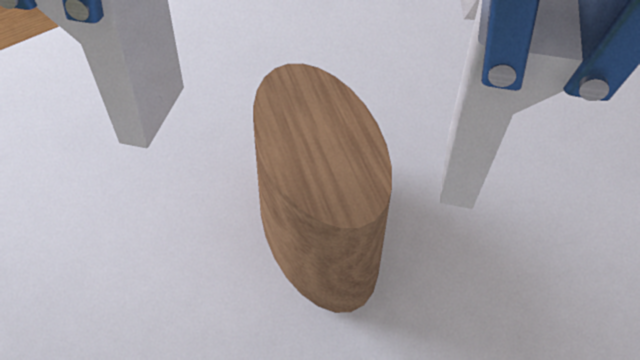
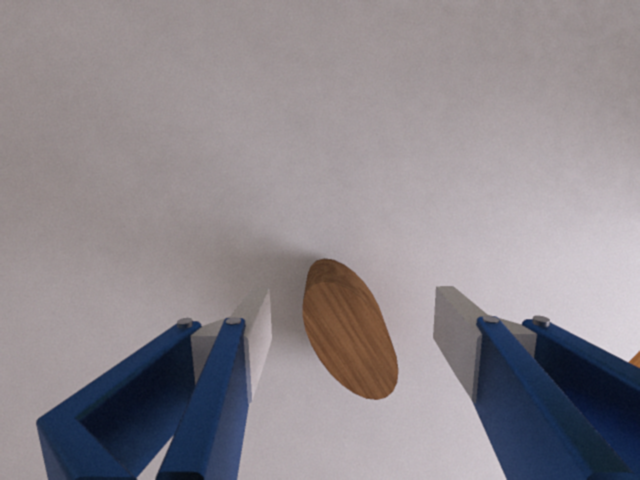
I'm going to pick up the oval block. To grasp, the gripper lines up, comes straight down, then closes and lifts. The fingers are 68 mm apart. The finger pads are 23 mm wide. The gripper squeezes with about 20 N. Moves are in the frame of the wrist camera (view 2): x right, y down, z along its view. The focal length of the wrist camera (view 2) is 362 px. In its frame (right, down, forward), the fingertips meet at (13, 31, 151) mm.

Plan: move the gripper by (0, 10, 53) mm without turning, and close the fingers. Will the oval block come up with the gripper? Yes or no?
Yes

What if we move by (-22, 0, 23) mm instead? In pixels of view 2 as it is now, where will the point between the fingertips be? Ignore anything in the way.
(302, 303)

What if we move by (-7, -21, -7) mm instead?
(335, 263)

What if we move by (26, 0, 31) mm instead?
(398, 300)

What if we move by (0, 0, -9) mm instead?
(354, 318)

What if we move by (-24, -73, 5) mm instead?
(295, 142)

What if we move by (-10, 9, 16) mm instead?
(327, 326)

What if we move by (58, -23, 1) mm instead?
(489, 257)

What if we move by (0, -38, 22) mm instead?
(348, 225)
